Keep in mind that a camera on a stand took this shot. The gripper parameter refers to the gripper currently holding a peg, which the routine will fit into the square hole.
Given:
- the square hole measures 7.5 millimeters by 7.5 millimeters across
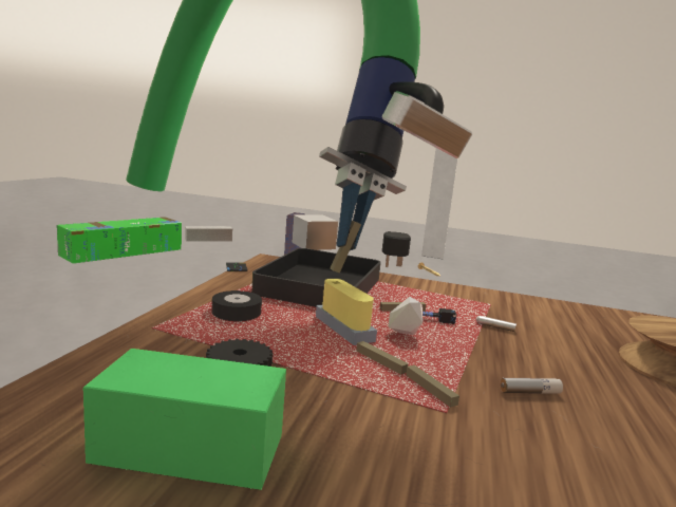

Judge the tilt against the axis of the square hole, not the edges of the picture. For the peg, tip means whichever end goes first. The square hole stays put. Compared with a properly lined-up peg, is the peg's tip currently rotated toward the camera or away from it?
The tip is rotated 8° toward the camera.

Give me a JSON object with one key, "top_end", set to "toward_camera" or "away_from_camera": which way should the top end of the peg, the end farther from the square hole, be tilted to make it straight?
{"top_end": "toward_camera"}

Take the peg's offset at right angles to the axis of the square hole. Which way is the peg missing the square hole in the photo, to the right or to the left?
It's missing it to the left.

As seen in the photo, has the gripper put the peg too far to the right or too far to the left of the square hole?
It has put it too far to the left.

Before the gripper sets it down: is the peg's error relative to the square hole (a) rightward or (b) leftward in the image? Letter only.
b

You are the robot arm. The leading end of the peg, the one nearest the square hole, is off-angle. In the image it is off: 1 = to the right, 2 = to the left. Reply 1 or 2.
2

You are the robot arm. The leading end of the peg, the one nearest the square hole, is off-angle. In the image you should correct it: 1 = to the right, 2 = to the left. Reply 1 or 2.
1
